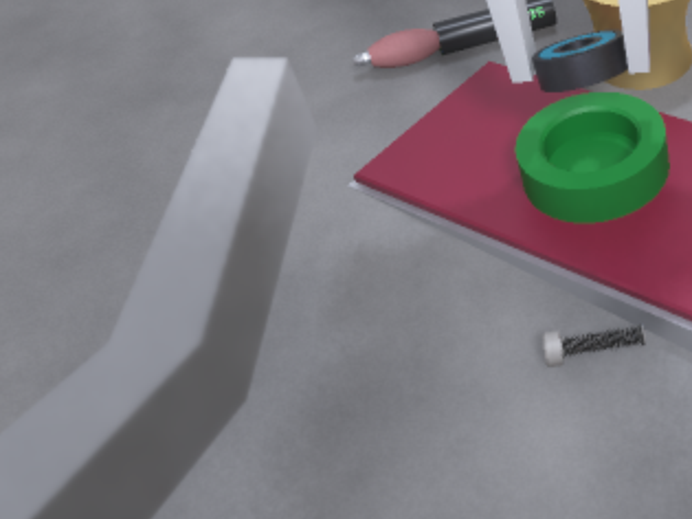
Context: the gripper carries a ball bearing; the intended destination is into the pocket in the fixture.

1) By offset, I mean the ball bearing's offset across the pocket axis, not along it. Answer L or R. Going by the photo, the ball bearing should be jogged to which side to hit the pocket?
L
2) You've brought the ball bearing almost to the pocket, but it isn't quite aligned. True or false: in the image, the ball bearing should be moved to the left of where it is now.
True
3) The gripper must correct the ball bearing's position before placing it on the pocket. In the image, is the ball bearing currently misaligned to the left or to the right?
To the right
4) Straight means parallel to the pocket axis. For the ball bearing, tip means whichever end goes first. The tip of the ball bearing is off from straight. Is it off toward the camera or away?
toward
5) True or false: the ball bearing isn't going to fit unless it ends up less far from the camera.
True
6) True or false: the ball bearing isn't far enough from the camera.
False
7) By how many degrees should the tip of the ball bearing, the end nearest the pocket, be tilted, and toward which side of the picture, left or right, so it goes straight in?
6° to the left
